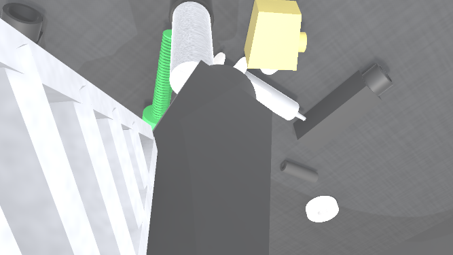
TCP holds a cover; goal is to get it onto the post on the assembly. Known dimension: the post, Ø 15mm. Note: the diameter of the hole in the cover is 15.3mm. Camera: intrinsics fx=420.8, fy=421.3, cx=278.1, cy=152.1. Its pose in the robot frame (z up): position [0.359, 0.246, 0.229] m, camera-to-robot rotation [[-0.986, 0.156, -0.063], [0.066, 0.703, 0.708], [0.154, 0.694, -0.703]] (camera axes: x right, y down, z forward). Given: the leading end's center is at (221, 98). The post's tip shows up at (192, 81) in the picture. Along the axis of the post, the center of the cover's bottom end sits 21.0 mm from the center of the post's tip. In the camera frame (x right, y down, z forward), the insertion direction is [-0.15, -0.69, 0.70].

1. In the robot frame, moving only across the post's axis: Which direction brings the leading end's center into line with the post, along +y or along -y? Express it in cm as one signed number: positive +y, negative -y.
+0.69
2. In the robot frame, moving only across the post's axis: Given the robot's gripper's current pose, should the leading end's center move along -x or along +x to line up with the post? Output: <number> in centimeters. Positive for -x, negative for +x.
-0.94
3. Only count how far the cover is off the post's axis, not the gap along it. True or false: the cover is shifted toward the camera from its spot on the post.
True
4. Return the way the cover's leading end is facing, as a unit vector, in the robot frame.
[-0.12, 0.33, -0.94]
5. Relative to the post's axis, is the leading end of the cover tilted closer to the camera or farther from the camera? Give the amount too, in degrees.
Farther, 18°
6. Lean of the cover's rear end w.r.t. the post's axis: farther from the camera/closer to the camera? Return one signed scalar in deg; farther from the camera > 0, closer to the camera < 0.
-18
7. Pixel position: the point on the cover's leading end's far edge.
(220, 131)
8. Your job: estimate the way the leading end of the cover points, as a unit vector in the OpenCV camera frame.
[-0.01, -0.44, 0.90]
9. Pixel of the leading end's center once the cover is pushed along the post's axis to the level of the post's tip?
(217, 59)
